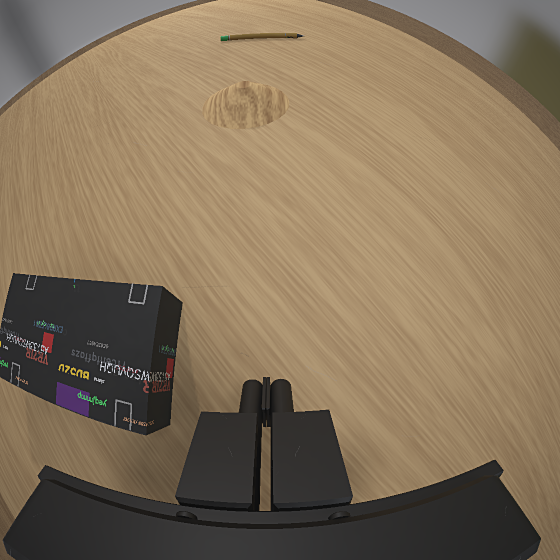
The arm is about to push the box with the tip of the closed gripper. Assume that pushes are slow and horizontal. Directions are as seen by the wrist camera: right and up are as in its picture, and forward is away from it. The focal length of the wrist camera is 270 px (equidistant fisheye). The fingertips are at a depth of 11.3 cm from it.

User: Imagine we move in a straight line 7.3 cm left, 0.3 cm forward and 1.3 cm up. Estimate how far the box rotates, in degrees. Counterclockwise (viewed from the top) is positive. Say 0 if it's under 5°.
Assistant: 0

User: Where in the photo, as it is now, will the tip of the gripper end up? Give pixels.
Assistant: (121, 347)

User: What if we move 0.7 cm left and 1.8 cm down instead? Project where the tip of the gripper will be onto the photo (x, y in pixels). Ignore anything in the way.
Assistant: (251, 419)
